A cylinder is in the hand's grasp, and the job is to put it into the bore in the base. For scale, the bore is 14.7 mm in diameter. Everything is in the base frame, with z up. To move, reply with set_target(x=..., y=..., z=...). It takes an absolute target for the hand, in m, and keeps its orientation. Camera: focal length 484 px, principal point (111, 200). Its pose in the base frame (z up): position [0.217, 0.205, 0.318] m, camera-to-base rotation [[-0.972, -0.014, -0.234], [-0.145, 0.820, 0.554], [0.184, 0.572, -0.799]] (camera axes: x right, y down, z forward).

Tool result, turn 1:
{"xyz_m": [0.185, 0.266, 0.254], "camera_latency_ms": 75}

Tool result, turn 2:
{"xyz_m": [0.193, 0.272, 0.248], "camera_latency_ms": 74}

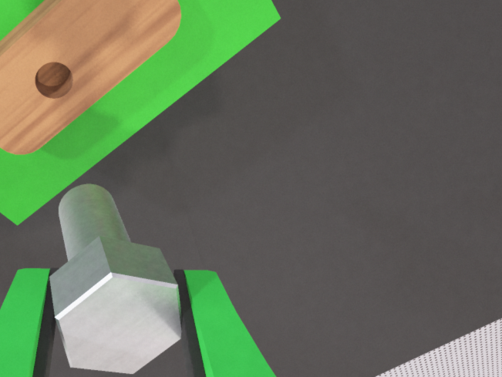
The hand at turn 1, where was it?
[0.185, 0.266, 0.254]
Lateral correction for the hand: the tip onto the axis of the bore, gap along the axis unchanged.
set_target(x=0.194, y=0.271, z=0.248)
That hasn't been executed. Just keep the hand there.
set_target(x=0.193, y=0.272, z=0.248)
